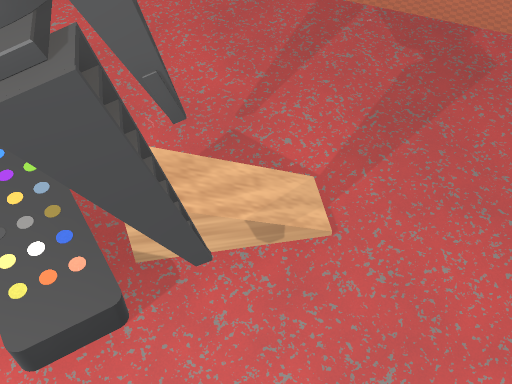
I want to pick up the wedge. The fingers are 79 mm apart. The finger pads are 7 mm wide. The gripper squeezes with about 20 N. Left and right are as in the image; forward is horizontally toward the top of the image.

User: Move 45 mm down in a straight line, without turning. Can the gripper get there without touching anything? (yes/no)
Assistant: no
